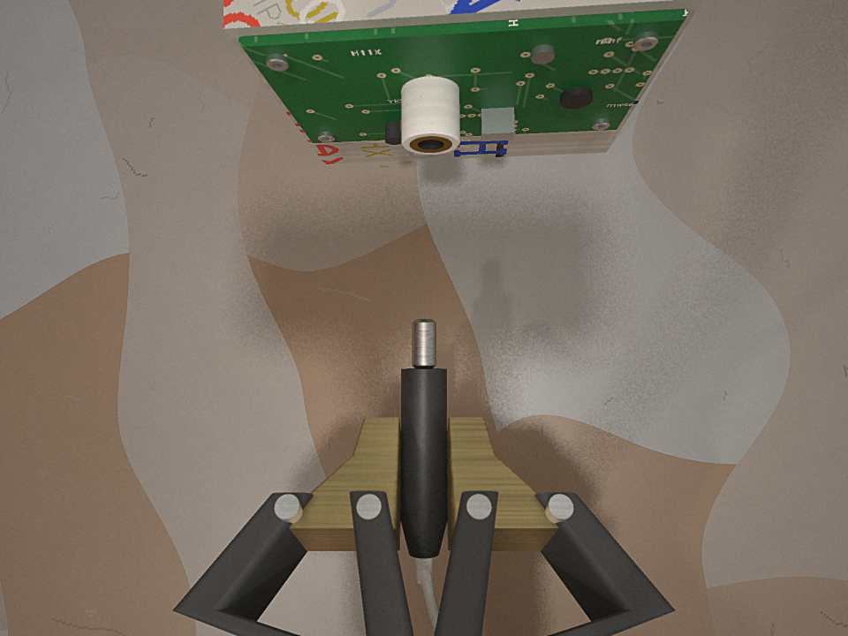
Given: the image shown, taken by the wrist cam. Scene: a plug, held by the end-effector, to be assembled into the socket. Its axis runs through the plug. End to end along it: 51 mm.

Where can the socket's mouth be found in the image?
(430, 144)
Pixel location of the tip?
(423, 319)
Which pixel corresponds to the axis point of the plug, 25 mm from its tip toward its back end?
(423, 432)
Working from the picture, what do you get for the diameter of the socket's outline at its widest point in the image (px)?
26 px
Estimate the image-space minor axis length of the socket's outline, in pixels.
10 px
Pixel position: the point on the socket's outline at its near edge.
(430, 139)
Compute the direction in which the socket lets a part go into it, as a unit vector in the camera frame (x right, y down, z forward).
[-0.01, -1.00, 0.08]
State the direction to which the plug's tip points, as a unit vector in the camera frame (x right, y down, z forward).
[0.00, -1.00, 0.07]
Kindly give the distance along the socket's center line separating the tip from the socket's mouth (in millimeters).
37.5 mm
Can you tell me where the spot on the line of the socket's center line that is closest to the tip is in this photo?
(432, 316)
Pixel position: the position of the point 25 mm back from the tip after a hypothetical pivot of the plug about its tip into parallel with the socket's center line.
(425, 432)
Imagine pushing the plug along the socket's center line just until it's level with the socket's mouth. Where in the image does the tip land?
(422, 156)
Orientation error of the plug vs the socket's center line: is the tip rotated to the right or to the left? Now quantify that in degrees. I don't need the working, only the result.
right, 1 deg
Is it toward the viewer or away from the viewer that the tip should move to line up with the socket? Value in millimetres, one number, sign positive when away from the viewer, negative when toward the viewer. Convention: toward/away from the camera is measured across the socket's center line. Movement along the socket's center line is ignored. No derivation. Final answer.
-6.7
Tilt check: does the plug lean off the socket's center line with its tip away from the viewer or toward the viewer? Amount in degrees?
0 deg
